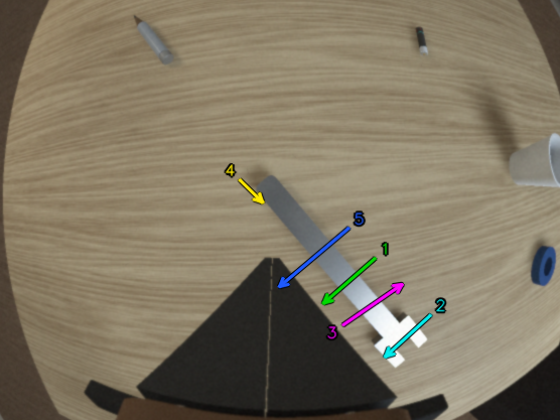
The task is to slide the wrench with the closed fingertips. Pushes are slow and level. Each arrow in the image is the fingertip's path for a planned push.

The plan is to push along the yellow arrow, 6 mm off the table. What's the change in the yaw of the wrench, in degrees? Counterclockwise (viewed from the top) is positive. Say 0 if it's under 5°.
0
